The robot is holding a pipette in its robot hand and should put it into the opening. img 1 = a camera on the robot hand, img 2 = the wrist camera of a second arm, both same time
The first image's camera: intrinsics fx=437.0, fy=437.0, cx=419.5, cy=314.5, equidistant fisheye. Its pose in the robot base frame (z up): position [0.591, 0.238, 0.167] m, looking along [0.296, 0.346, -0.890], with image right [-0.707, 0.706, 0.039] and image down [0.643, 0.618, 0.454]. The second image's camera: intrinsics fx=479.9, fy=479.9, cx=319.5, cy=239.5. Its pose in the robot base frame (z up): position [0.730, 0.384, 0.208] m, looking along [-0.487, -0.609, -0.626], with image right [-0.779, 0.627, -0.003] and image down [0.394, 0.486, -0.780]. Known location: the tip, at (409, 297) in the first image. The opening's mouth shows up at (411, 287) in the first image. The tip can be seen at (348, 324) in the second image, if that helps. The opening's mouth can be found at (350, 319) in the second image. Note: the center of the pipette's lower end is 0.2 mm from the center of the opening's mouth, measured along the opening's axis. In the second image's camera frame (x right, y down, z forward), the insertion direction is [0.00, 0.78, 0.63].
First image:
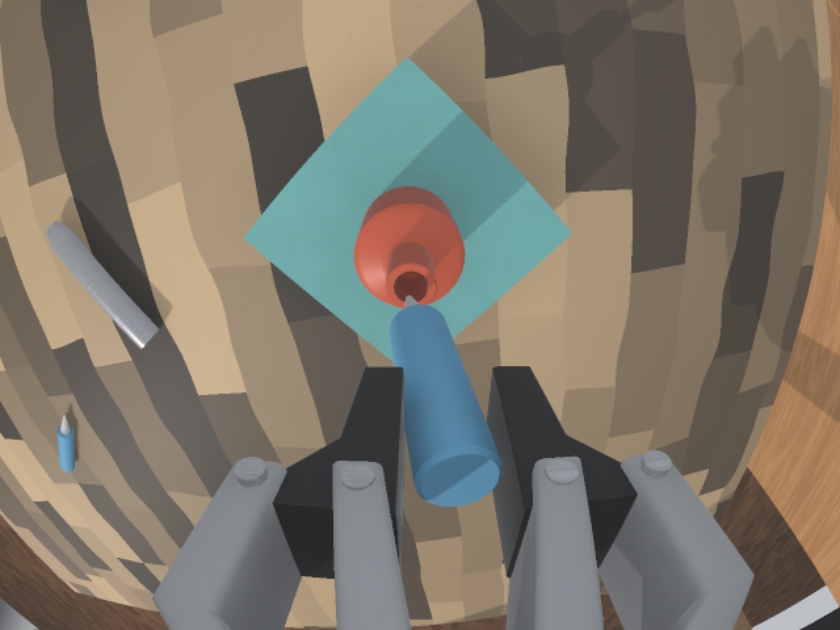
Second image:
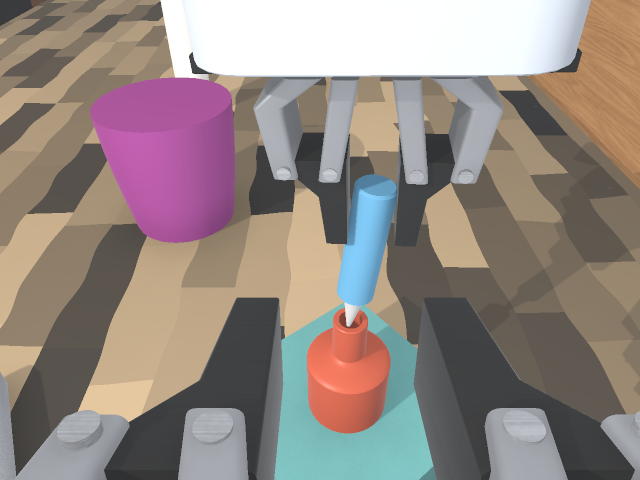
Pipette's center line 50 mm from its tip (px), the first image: (436, 395)
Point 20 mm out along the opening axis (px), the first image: (412, 317)
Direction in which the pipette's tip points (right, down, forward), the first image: [-0.14, -0.45, 0.88]
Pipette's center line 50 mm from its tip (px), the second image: (366, 239)
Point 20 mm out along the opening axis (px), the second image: (352, 288)
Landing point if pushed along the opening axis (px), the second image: (348, 325)
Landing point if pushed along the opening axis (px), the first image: (409, 297)
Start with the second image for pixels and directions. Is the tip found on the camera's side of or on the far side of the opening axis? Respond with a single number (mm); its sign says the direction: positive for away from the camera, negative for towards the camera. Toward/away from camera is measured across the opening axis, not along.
-3.4
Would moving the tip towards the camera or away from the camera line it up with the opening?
Away
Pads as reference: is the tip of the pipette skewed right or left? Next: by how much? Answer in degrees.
Left, 8°
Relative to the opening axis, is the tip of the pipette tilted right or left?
Left
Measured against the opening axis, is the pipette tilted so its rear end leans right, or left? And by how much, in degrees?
Right, 6°
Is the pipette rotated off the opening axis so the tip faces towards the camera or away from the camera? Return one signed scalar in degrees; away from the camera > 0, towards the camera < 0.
0
